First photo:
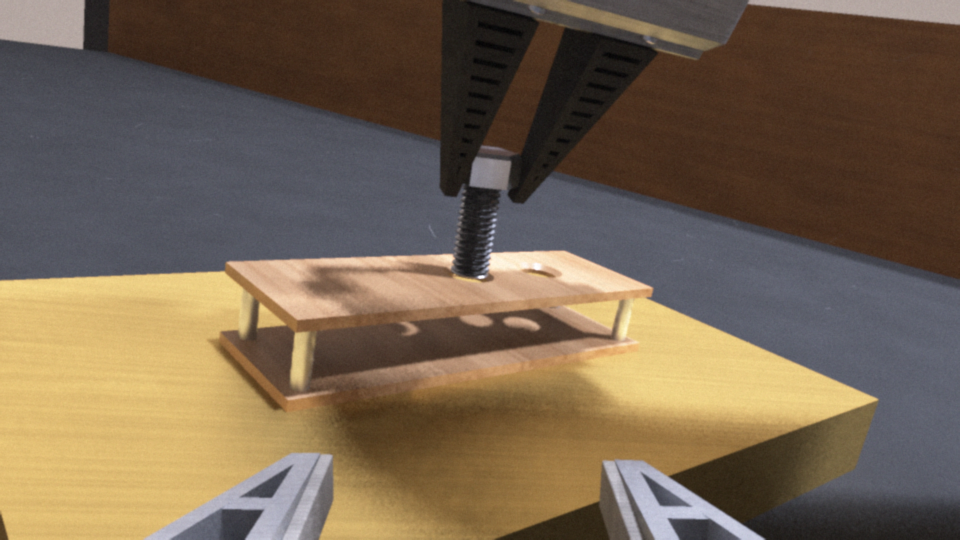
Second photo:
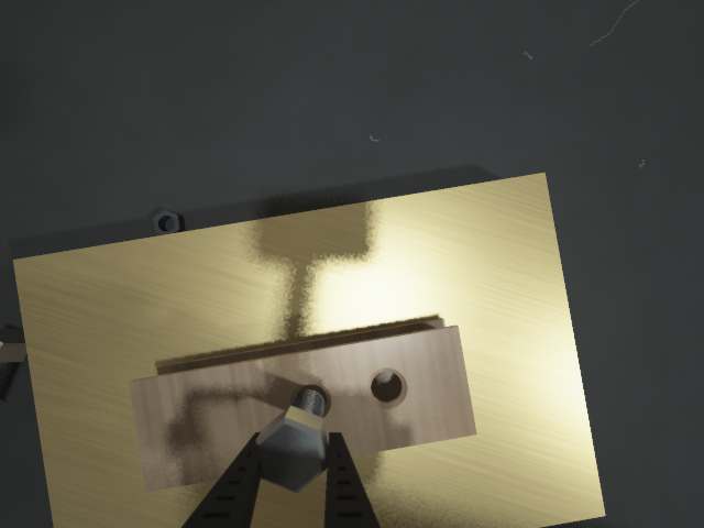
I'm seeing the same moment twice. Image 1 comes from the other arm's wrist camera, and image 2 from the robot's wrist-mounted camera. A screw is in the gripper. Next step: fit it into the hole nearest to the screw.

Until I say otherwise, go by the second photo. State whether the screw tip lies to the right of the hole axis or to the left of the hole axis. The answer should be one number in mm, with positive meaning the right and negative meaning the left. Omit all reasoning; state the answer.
0.0
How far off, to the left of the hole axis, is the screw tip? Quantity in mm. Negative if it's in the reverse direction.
0.0
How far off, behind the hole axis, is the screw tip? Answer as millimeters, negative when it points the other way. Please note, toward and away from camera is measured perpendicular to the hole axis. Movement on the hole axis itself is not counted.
1.0
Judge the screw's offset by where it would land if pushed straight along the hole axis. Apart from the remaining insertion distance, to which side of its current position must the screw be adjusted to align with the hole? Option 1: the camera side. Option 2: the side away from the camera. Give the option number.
1
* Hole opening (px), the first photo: (468, 273)
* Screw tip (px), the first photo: (469, 273)
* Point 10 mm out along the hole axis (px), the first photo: (474, 242)
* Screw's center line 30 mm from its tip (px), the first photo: (483, 177)
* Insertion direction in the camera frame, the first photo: [-0.17, 0.95, 0.26]
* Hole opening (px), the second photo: (310, 401)
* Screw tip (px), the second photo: (309, 404)
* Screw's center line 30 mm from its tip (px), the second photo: (295, 442)
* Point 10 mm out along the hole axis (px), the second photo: (307, 412)
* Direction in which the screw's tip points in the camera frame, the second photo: [0.02, 0.02, 1.00]
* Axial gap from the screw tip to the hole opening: 0.3 mm
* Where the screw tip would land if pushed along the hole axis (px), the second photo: (310, 404)
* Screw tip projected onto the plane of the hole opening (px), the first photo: (469, 274)
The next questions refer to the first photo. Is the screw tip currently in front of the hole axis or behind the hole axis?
In front
